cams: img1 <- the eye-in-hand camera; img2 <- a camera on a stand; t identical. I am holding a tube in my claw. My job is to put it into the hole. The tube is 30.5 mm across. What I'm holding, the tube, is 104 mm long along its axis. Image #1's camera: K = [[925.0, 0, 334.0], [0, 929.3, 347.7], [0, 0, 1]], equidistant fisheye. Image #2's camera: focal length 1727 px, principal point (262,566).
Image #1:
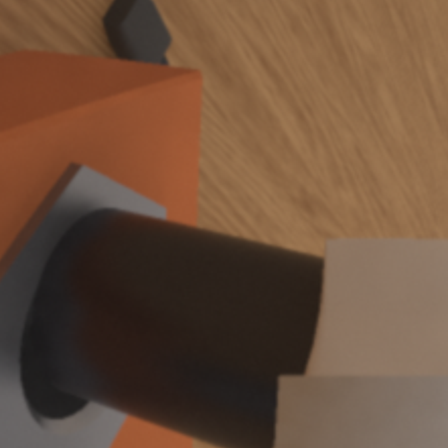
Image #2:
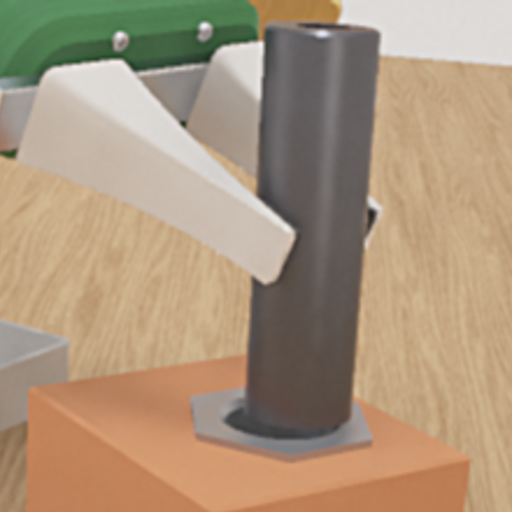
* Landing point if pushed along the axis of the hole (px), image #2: (297,415)
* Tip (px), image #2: (297,412)

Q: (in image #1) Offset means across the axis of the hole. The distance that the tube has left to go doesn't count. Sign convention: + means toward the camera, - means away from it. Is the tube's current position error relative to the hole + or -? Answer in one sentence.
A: The error is +.

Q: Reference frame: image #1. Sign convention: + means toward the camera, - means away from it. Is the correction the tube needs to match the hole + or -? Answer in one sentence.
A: The correction is -.
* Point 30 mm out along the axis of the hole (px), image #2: (288,313)

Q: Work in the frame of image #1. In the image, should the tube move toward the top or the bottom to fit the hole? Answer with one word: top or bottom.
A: bottom

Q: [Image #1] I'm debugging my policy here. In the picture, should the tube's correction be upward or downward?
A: Downward
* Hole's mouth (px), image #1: (87,332)
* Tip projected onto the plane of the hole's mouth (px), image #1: (90,299)
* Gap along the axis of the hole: 1.1 mm

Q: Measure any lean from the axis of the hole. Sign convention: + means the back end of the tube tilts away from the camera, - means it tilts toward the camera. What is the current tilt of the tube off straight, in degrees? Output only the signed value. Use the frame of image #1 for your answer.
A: -3
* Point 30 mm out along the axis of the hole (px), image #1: (250,379)
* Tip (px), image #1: (95,301)
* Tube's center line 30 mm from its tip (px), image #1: (256,349)
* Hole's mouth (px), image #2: (279,417)
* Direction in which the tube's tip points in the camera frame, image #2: [-0.05, 0.92, 0.38]

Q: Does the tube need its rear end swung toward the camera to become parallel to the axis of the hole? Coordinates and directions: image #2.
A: Yes

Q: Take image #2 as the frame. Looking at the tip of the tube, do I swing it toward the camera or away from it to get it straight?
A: Away
